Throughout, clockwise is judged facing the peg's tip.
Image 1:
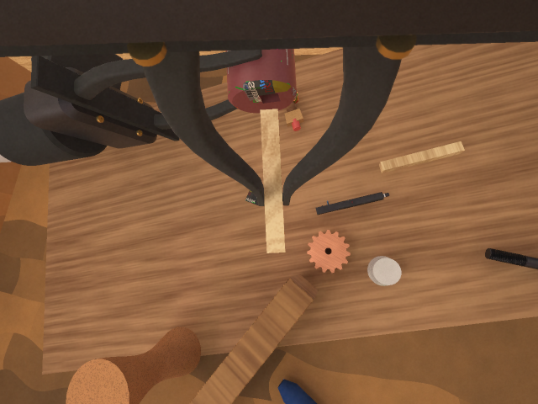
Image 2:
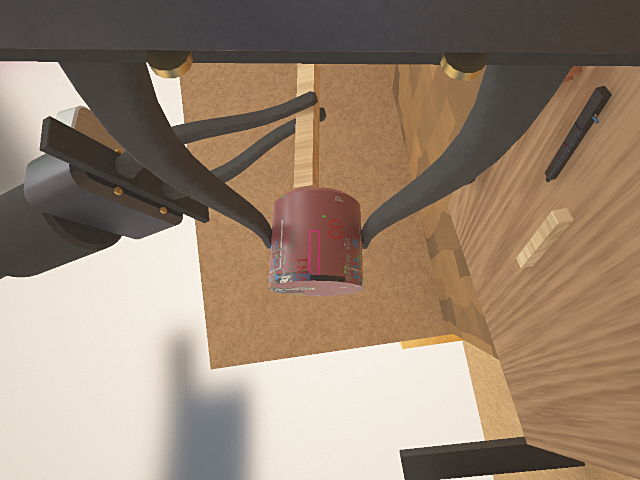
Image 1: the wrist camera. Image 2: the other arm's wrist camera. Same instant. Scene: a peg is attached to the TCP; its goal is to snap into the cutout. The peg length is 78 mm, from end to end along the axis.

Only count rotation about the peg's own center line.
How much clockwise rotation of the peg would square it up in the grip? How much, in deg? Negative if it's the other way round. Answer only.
-2
